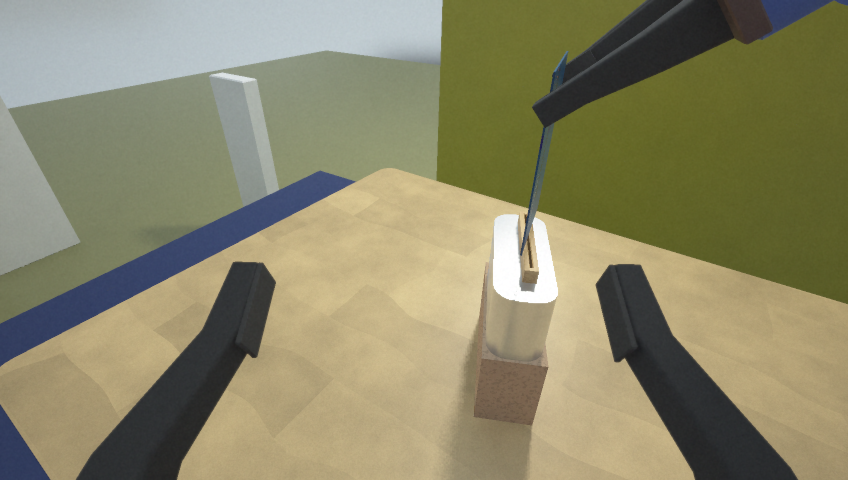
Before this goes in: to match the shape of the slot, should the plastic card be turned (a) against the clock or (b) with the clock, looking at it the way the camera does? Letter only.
a

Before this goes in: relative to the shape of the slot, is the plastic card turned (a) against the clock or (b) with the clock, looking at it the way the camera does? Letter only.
b
